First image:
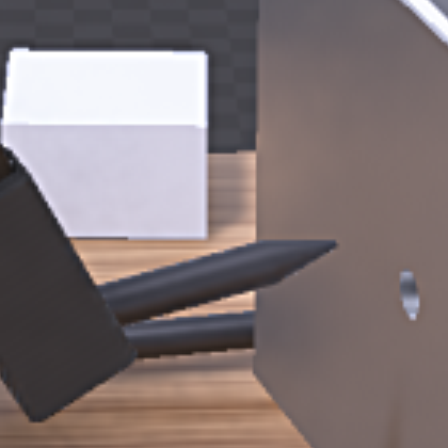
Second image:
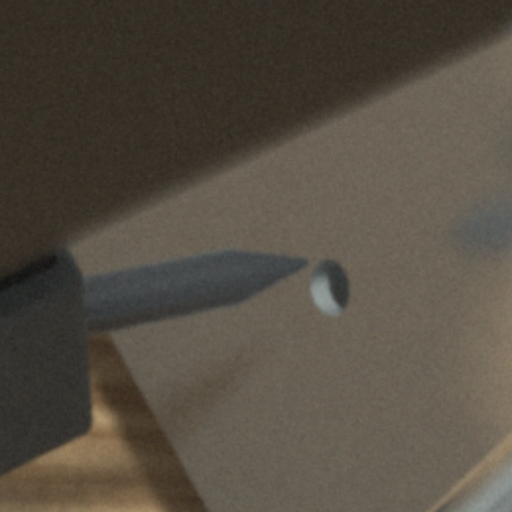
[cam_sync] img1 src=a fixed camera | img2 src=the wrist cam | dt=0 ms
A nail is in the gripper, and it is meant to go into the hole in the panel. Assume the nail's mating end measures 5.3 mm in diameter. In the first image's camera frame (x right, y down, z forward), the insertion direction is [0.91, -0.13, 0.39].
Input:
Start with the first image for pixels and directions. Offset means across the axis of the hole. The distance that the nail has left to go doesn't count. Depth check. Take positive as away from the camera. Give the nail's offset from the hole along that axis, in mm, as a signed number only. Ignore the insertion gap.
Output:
-5
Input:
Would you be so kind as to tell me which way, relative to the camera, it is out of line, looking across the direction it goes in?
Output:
Toward the camera
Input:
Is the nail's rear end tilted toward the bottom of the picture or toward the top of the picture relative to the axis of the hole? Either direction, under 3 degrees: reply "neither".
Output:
Down
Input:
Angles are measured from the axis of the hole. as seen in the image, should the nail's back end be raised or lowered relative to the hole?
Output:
it should be raised.
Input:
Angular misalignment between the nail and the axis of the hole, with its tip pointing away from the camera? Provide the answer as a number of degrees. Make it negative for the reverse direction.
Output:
-10
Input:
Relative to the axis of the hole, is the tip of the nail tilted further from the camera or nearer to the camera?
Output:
Nearer
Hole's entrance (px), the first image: [409, 293]
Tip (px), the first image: [336, 243]
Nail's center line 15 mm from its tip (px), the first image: [209, 278]
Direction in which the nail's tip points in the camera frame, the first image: [0.94, -0.26, 0.22]
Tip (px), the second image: [306, 262]
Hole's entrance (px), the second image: [330, 287]
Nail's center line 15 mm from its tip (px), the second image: [165, 290]
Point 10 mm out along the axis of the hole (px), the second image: [256, 302]
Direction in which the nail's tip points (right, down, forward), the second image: [0.90, -0.23, 0.38]
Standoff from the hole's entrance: 10 mm
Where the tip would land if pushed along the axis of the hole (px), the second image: [381, 248]
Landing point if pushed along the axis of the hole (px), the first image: [416, 232]
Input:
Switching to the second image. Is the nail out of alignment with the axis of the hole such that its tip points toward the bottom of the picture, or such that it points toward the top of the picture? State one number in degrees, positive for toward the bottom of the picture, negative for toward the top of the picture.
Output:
-1
